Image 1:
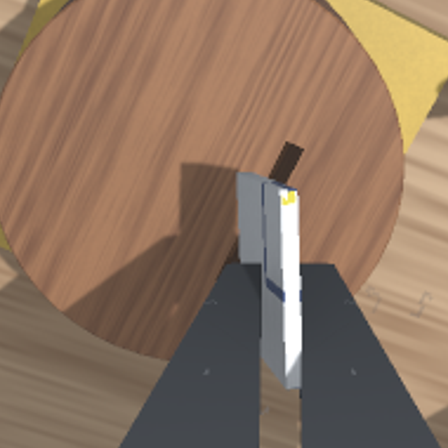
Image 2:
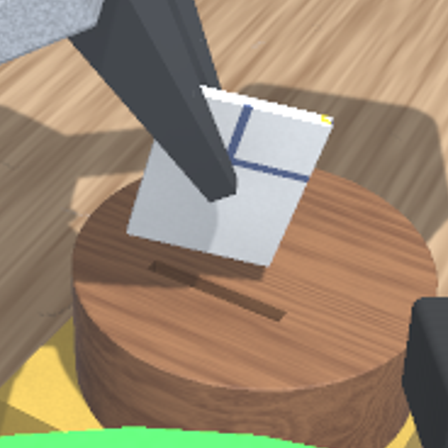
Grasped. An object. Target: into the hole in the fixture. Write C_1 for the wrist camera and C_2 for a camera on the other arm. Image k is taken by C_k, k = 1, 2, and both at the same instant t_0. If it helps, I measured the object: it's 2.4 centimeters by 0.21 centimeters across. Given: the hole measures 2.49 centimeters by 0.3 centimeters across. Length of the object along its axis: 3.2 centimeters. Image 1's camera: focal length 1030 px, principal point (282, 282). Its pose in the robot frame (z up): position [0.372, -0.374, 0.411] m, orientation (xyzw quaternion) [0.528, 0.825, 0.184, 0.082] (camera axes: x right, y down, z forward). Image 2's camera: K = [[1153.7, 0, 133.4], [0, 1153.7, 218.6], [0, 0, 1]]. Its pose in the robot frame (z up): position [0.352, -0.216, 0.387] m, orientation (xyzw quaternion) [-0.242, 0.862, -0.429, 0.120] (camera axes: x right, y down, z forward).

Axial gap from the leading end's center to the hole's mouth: 7.3 mm
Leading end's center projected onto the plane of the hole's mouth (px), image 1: (245, 236)
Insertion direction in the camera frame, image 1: [-0.06, -0.39, 0.92]
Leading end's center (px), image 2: (198, 246)

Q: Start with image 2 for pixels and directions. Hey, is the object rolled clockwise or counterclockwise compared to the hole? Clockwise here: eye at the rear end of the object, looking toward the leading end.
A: Counterclockwise
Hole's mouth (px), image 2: (215, 290)

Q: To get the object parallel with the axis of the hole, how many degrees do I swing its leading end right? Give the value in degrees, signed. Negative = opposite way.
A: 13

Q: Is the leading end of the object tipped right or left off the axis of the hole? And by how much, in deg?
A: 13° left
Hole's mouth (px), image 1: (258, 216)
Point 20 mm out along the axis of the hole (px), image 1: (264, 265)
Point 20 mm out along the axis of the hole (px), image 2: (220, 192)
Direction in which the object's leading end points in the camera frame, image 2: [-0.21, 0.67, 0.72]
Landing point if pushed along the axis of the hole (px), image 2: (196, 280)
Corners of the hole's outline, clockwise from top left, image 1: (286, 140), (304, 149), (232, 287), (215, 280)

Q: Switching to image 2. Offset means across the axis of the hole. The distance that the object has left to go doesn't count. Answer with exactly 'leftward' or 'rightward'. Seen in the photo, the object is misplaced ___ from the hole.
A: leftward

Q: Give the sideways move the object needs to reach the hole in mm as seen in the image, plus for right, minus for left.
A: +3.2 mm
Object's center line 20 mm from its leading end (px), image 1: (272, 275)
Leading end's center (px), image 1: (246, 253)

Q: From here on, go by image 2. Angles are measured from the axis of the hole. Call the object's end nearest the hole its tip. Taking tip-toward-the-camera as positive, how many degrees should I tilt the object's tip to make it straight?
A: 9 degrees

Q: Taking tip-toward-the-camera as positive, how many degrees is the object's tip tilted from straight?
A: -9 degrees

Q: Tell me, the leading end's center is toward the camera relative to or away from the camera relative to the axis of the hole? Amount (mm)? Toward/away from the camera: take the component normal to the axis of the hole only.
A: 2.2 mm away
